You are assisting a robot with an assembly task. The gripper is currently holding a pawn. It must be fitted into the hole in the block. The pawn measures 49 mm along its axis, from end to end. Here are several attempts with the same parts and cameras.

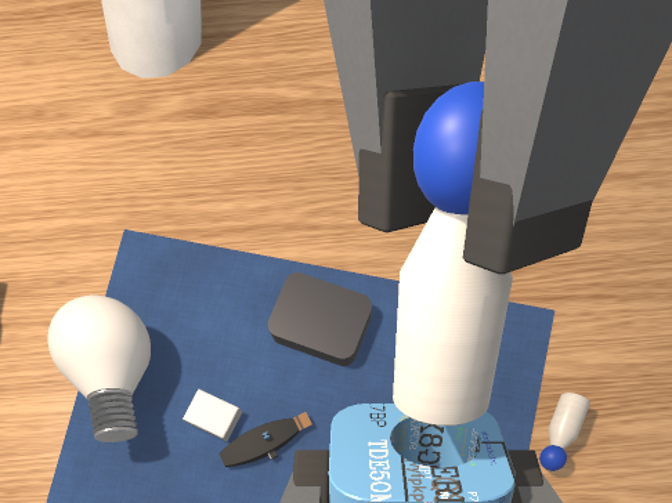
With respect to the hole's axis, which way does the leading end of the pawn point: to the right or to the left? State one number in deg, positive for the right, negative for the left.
0.0
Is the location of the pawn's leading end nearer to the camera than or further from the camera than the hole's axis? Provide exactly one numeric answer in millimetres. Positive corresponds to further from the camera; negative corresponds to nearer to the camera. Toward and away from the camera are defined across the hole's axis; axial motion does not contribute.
0.0
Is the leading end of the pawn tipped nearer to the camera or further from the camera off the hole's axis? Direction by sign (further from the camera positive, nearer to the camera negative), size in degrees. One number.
0.0
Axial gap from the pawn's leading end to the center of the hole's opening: 9.2 mm

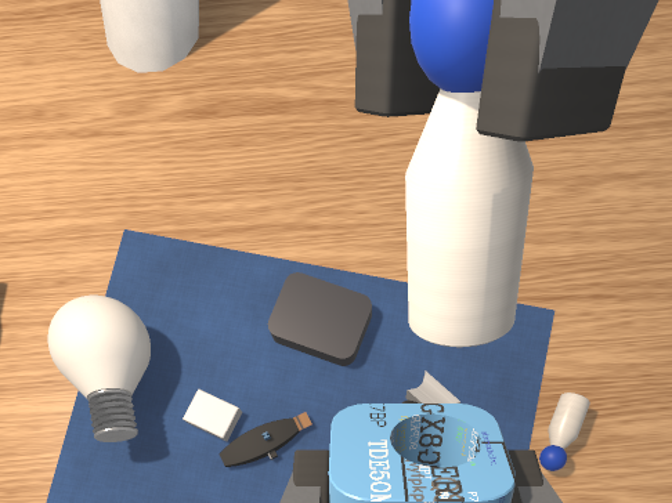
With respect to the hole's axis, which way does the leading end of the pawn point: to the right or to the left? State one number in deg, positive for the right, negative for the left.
4.4
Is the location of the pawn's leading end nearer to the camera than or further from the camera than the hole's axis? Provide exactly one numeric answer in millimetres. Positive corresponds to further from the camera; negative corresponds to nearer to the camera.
2.0
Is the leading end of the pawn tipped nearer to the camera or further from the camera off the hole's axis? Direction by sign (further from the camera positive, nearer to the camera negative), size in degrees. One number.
5.3
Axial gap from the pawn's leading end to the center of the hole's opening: 24.5 mm

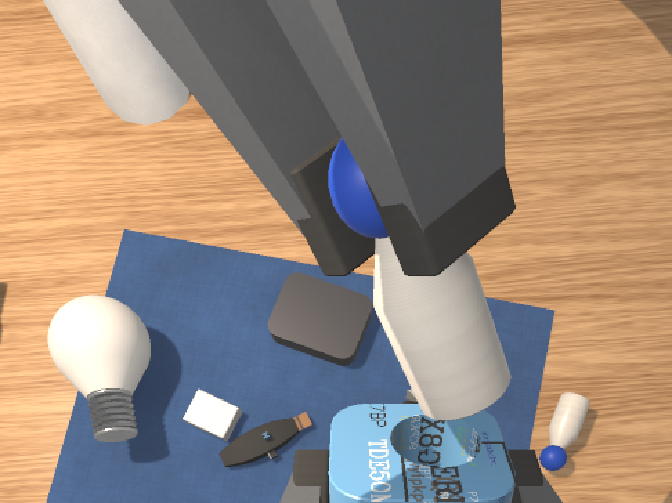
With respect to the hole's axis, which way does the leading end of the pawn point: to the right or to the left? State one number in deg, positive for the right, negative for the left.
25.3
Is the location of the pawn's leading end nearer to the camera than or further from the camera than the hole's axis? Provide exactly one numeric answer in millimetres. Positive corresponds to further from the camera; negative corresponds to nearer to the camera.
4.8
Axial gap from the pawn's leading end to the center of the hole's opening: 8.8 mm

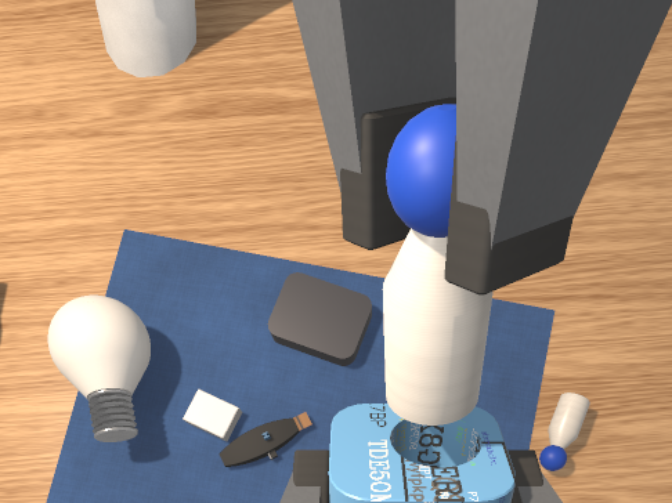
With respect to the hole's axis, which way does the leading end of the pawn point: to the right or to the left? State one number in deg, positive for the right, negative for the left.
2.3
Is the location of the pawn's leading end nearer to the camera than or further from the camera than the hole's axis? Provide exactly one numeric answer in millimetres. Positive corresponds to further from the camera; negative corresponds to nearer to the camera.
4.2
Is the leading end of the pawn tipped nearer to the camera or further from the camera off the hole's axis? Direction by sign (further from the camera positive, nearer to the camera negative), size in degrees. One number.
10.1
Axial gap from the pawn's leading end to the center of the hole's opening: 7.6 mm

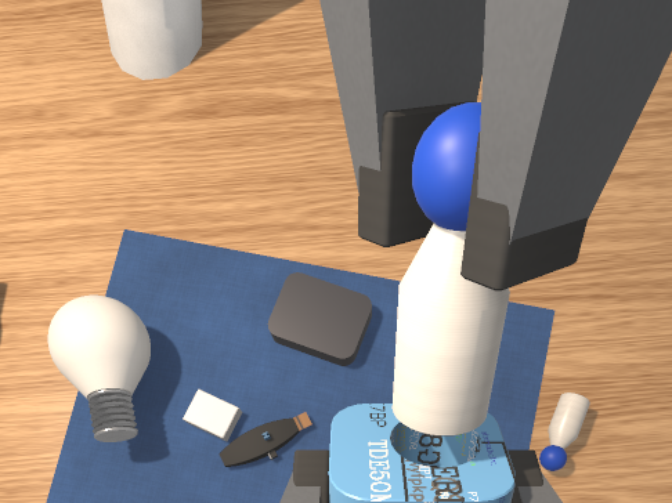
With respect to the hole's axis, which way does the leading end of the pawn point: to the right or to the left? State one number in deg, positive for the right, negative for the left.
0.0
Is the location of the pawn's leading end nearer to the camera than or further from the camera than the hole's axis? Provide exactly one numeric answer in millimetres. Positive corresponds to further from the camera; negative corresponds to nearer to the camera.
0.0
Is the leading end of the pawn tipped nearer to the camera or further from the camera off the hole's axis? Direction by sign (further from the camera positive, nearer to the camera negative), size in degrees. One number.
-0.1
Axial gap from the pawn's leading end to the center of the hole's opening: 6.9 mm

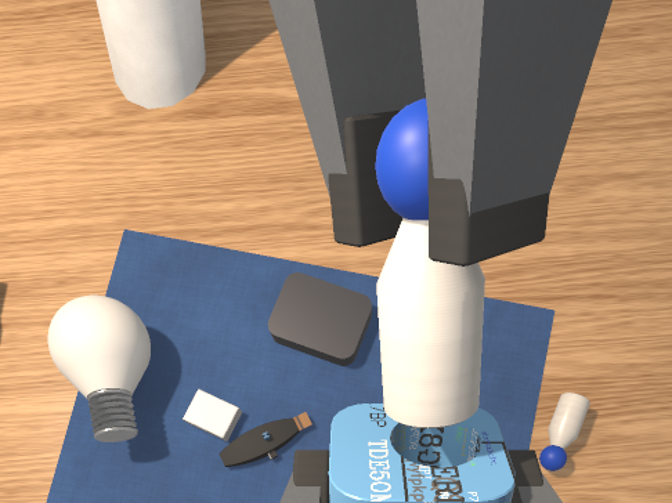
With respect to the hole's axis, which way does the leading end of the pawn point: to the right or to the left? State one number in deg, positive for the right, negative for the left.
6.0
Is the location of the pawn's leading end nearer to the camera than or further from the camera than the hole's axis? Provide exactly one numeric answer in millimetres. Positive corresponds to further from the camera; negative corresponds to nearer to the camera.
0.6
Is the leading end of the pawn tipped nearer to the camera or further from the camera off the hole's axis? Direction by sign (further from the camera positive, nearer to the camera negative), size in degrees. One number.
-4.8
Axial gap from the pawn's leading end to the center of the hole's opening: 7.2 mm

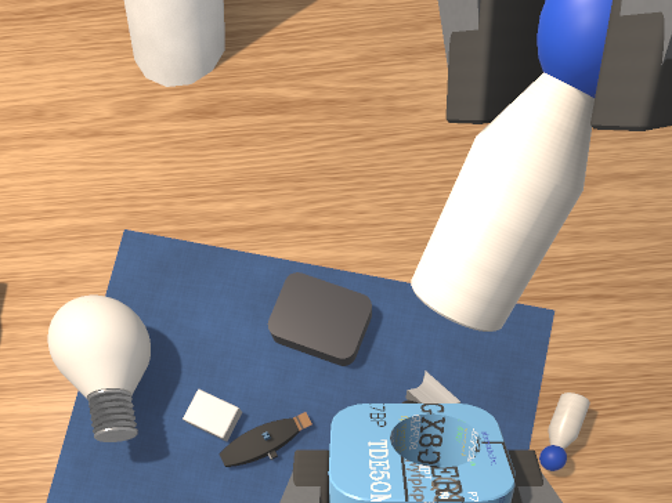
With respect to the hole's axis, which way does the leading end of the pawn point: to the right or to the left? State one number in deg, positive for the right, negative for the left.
-20.6
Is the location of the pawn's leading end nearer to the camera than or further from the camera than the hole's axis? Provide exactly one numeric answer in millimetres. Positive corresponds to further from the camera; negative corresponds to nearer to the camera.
5.6
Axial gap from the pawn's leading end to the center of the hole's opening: 25.8 mm

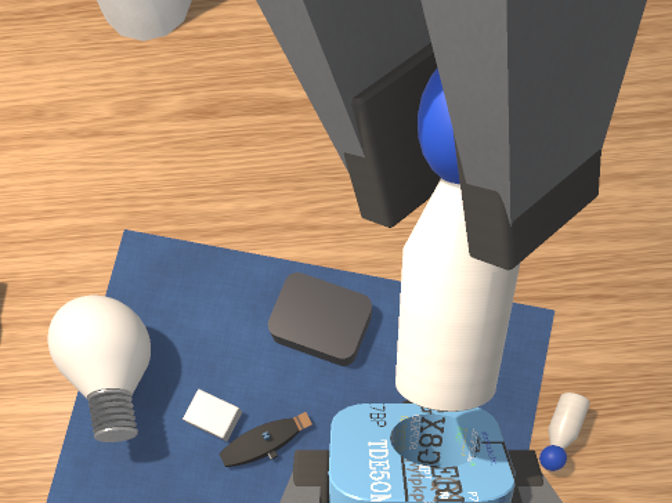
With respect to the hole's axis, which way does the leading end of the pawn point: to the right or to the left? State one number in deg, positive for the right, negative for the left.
0.0
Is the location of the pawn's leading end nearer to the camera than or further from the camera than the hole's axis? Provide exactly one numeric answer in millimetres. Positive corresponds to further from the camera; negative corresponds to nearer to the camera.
-1.9
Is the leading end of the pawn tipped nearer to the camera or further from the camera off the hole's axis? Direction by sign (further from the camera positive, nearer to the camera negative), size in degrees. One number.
0.0
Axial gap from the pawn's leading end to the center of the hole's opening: 13.4 mm
